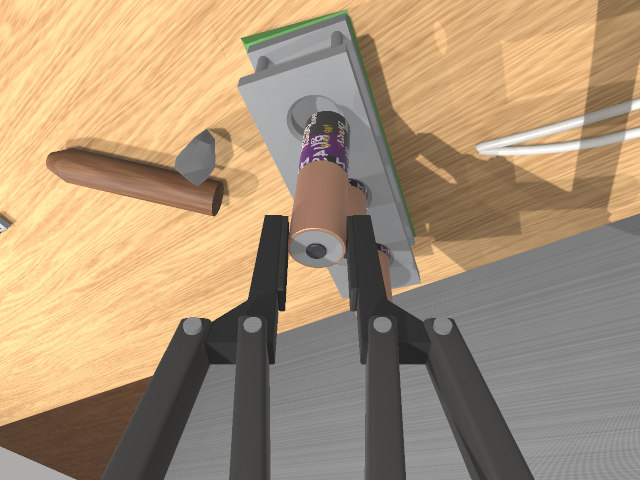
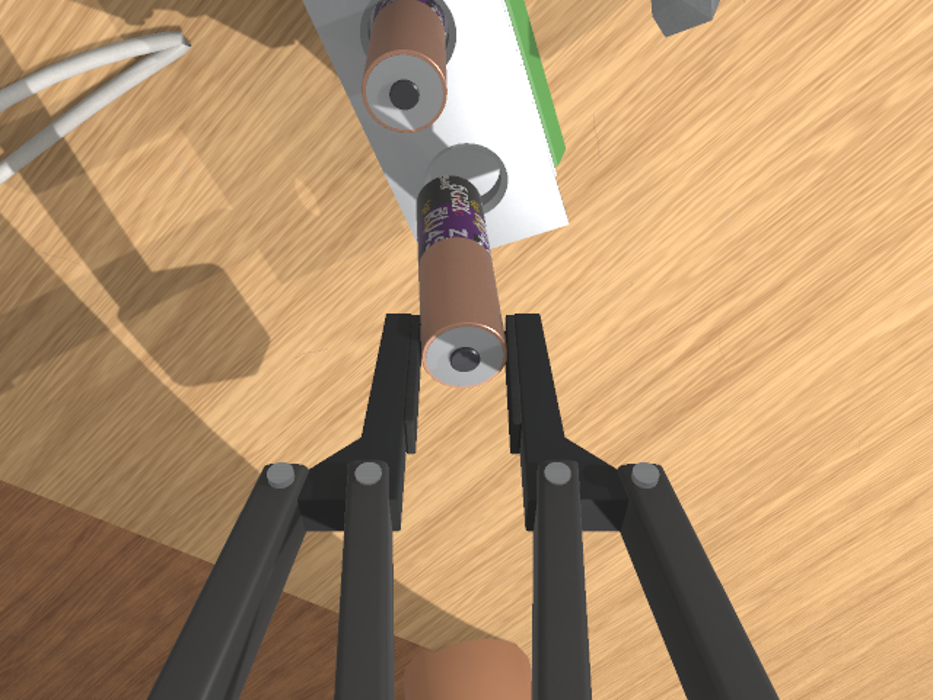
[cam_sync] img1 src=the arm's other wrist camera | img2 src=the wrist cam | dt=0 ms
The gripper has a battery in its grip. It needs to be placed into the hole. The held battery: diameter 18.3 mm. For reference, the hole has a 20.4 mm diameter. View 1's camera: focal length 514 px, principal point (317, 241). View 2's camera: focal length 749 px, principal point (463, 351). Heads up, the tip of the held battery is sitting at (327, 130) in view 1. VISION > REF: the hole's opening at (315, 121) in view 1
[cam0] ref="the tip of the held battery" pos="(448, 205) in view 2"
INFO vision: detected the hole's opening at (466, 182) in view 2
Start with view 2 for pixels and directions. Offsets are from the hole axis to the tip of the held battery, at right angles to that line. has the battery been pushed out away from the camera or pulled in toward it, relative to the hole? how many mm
pushed out away from the camera, 2 mm

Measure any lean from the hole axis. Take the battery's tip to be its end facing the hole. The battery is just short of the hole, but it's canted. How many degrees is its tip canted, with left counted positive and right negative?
+2°

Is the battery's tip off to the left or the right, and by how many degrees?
The left, 2°

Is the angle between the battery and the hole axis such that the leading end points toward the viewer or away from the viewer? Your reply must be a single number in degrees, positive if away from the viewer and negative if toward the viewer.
1
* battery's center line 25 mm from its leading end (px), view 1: (323, 169)
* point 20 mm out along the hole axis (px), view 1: (313, 148)
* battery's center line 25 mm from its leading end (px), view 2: (454, 254)
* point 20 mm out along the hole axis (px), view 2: (468, 219)
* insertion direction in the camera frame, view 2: [-0.03, -0.67, 0.74]
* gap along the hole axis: 9 mm
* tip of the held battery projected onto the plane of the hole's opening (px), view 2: (448, 187)
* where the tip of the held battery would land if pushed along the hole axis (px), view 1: (327, 117)

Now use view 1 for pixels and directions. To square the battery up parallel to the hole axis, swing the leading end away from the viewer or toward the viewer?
away
